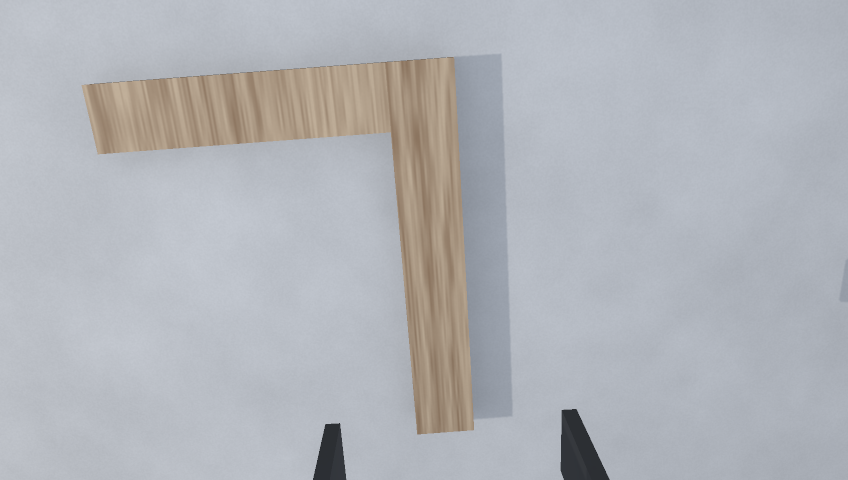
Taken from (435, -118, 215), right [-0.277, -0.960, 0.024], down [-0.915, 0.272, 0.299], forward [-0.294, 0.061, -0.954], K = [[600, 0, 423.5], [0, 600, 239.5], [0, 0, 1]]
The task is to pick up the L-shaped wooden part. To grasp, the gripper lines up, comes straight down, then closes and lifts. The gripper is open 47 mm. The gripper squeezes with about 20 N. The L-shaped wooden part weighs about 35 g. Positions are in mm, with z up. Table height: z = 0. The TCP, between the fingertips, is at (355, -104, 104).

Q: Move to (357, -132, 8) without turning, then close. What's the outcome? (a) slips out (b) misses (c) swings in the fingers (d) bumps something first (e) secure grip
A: d
